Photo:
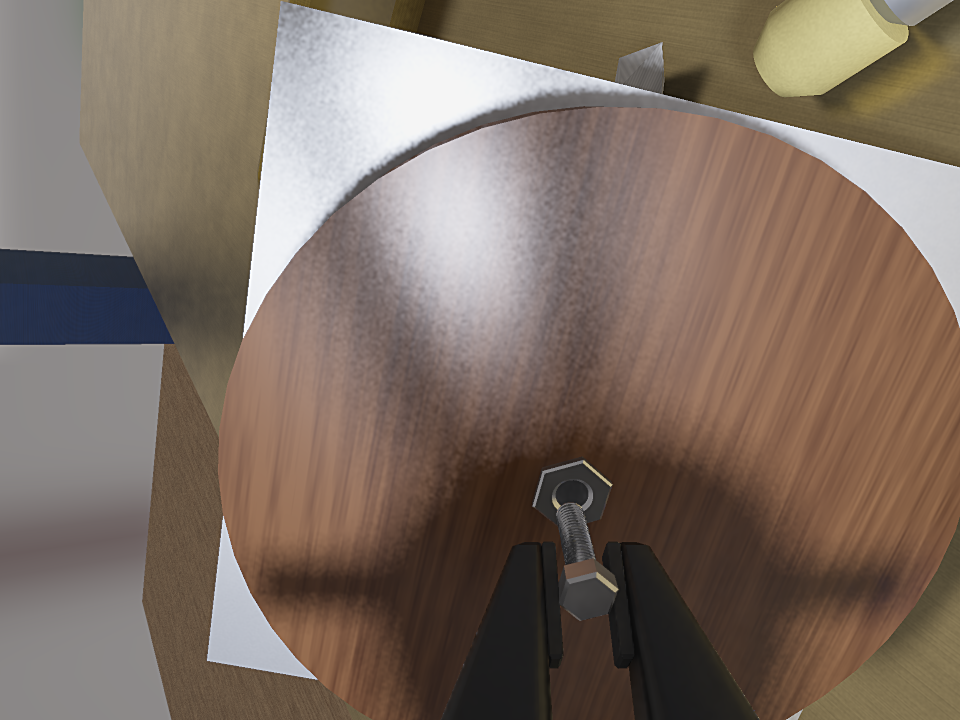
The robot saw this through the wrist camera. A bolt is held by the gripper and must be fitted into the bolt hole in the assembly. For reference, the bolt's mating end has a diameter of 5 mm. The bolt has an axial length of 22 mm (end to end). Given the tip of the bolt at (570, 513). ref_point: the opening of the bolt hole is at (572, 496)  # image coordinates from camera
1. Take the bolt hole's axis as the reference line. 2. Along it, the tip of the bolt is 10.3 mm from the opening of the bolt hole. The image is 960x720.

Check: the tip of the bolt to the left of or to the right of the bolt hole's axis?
Left
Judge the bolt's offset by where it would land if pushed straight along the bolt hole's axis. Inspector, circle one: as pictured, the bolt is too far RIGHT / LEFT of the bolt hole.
Left
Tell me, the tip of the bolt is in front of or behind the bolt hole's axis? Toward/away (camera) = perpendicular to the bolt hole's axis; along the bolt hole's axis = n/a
In front
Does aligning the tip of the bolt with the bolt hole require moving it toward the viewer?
No
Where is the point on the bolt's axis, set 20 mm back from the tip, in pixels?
(586, 588)
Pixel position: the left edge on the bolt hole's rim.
(556, 500)
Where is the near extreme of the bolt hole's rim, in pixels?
(569, 482)
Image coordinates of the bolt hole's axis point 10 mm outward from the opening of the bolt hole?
(579, 526)
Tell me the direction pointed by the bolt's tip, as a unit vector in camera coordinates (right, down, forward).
[0.00, -0.35, 0.94]
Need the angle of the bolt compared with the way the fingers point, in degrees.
30°
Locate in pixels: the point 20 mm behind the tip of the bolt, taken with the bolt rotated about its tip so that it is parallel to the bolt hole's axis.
(586, 588)
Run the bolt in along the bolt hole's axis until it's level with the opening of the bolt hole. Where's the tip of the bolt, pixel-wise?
(563, 483)
